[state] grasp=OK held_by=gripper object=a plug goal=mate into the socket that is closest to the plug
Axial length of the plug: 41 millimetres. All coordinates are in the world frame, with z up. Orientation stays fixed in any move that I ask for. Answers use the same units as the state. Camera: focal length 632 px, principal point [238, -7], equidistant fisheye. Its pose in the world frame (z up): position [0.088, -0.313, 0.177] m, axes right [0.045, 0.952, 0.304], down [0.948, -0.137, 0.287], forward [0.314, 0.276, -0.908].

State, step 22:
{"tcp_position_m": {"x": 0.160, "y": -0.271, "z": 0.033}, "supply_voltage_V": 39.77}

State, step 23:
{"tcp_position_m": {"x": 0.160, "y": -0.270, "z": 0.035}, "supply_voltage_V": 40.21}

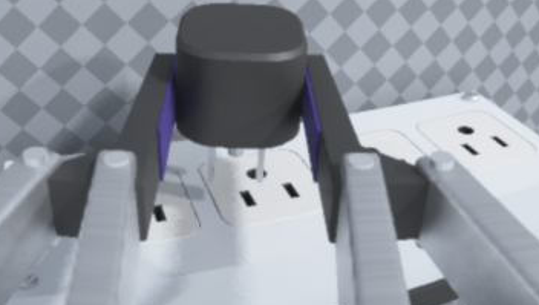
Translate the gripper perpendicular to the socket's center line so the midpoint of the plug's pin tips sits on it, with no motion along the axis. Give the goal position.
{"x": 0.161, "y": -0.261, "z": 0.033}
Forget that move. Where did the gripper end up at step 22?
{"x": 0.160, "y": -0.271, "z": 0.033}
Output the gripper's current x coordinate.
0.160
